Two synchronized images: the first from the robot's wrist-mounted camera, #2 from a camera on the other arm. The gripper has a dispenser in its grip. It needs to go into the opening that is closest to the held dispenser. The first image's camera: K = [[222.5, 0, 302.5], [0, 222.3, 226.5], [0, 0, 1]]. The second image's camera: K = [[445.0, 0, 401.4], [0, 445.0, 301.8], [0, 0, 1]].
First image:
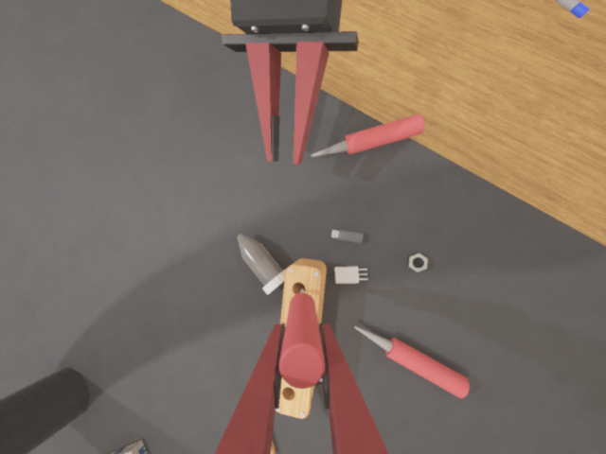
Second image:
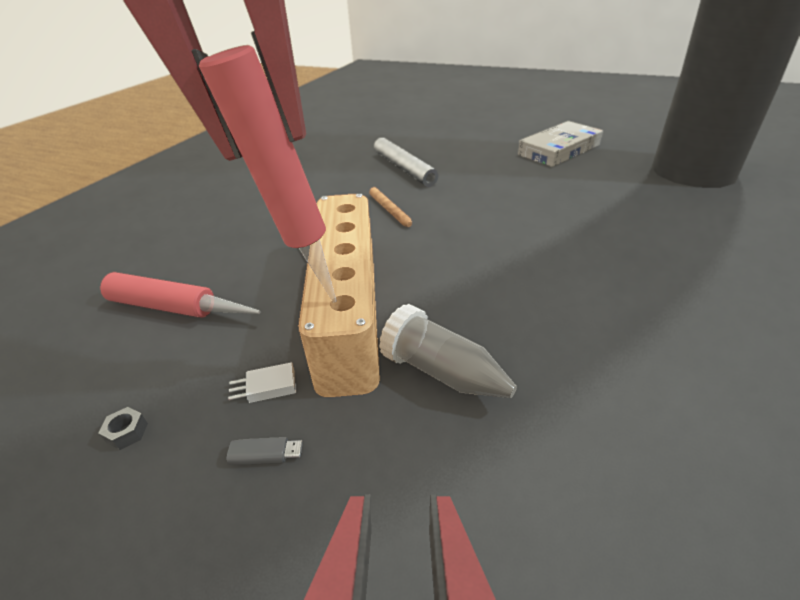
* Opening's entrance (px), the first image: (298, 288)
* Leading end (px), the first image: (302, 290)
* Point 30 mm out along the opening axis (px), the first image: (290, 299)
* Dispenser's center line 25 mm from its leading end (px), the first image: (302, 299)
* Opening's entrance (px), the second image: (342, 303)
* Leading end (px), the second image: (334, 301)
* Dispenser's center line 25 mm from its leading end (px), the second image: (316, 260)
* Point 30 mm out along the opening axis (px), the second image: (334, 250)
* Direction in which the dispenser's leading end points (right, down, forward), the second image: [0.23, 0.73, 0.64]
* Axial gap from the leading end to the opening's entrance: 1 mm
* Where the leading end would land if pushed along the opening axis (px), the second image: (335, 303)
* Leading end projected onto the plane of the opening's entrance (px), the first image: (302, 289)

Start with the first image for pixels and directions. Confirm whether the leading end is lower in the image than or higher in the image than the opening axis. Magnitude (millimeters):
0 mm

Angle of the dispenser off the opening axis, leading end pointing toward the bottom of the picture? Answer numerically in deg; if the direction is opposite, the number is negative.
0

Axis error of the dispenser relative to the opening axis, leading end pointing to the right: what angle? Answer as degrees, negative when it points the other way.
-11

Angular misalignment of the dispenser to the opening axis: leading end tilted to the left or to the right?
Left

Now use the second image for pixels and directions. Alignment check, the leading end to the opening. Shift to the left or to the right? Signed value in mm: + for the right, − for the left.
4
